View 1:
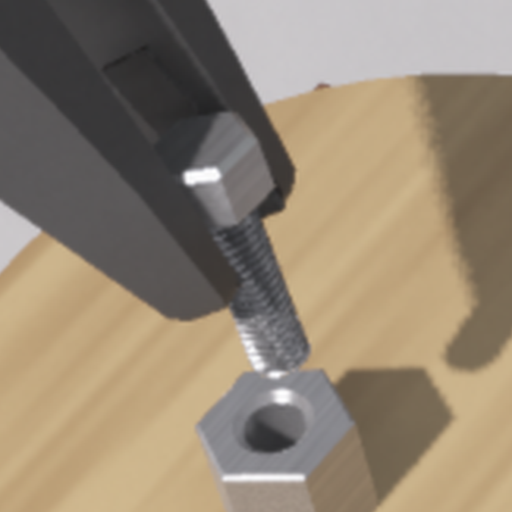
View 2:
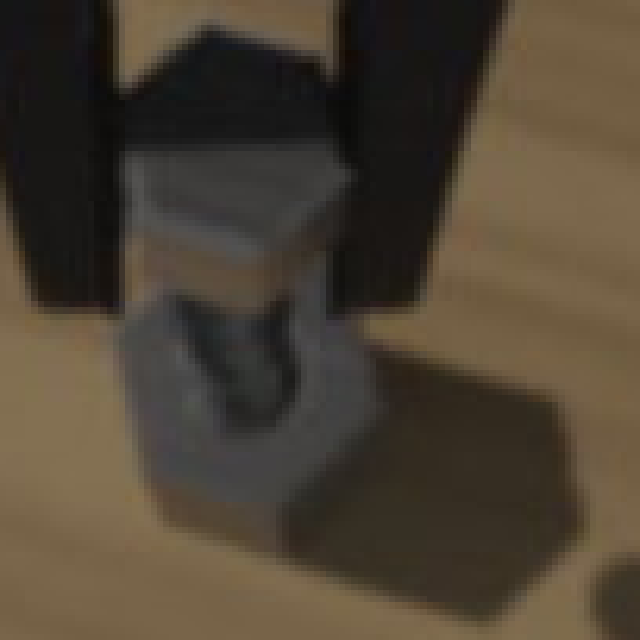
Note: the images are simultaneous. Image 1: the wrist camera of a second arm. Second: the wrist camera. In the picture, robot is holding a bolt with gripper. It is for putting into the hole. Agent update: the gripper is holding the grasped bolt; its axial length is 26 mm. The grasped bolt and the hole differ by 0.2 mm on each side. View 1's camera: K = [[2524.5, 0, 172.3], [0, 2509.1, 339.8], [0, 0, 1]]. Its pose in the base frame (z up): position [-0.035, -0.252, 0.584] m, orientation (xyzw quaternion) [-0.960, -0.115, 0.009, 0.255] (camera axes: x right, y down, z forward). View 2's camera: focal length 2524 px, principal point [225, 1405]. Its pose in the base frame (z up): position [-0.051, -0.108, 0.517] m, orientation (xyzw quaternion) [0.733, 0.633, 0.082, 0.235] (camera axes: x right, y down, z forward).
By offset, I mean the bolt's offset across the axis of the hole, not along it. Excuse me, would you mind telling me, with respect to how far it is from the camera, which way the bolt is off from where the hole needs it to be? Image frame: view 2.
Too near the camera
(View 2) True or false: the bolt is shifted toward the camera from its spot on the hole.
True
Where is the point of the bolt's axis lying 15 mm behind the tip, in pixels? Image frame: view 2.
[230, 252]
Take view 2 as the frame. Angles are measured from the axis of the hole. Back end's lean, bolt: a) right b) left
a
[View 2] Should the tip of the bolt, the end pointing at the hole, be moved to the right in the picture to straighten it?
Yes
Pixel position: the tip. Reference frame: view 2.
[230, 379]
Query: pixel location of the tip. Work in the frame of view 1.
[281, 357]
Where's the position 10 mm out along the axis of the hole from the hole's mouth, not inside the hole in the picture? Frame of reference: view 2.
[231, 316]
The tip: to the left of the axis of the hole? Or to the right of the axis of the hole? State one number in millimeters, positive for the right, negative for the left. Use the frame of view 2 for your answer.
-0.9
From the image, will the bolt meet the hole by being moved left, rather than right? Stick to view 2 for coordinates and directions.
No
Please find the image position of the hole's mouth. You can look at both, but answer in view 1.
[273, 421]
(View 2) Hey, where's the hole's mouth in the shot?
[244, 369]
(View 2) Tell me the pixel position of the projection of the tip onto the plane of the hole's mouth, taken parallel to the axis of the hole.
[244, 429]
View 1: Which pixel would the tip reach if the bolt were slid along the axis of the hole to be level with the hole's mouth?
[303, 427]
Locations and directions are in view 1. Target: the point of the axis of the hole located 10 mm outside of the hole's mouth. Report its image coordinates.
[251, 355]
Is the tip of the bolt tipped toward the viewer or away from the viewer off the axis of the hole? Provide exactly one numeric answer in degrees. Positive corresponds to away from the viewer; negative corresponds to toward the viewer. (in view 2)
-5
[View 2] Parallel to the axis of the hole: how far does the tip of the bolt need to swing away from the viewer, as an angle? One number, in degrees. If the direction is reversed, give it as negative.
5
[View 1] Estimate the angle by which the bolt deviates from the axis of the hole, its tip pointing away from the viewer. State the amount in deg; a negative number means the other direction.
-7
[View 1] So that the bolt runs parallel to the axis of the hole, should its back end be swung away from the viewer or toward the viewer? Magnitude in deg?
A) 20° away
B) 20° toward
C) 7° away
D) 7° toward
D
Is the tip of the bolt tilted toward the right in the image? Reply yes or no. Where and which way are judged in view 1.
yes
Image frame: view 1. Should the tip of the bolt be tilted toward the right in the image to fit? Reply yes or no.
no
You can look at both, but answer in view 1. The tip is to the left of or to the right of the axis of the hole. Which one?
right
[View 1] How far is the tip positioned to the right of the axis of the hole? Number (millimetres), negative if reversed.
2.7
